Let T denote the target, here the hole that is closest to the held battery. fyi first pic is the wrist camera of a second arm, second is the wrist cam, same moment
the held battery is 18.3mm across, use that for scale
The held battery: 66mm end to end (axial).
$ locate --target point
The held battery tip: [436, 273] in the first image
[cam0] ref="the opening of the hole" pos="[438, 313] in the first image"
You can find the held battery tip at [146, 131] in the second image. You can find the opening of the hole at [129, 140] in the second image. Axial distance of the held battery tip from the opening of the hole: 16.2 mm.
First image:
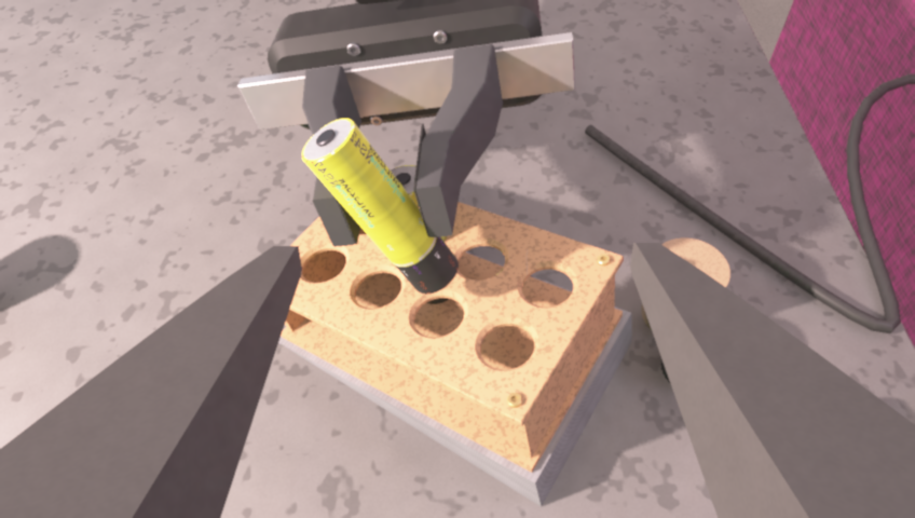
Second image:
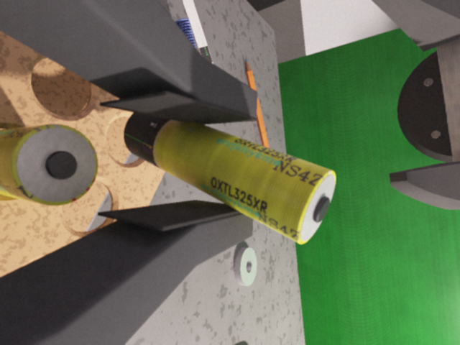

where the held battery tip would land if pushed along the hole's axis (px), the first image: [444, 301]
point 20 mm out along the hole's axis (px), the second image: [164, 139]
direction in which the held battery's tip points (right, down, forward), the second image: [-0.76, -0.35, 0.55]
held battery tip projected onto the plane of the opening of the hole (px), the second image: [118, 133]
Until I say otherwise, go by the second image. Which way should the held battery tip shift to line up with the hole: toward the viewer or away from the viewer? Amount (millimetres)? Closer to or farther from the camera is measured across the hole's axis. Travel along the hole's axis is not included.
4.7 mm away
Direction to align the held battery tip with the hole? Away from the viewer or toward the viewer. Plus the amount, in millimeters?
4.7 mm away
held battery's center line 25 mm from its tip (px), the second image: [195, 153]
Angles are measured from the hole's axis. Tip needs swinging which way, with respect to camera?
Toward the camera.
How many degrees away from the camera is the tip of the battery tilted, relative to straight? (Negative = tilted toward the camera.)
3°
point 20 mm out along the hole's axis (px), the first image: [426, 278]
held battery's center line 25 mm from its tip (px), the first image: [399, 228]
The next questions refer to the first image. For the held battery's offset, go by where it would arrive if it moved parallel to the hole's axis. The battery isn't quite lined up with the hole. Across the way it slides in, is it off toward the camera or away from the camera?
away
